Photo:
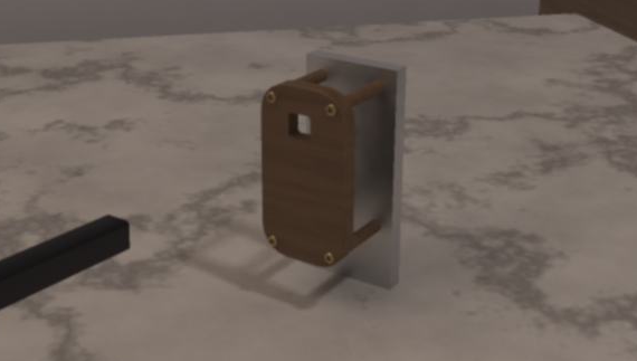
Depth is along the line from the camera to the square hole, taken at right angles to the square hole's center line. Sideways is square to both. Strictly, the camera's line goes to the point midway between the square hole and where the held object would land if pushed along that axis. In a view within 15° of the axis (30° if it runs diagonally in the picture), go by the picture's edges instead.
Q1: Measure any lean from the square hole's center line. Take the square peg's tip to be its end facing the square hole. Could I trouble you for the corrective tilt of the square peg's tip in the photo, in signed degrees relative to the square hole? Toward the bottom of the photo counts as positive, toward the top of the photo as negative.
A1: -2°
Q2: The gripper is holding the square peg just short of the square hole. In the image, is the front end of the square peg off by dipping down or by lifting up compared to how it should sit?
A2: down
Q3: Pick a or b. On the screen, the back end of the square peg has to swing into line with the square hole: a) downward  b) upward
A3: a
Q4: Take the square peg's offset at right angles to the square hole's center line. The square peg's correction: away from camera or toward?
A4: Toward the camera.
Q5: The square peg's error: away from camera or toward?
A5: Away from the camera.
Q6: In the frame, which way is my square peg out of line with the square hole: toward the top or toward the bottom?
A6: bottom
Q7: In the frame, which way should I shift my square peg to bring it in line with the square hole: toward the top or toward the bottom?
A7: top
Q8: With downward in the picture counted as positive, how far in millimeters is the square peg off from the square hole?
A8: +4.1 mm
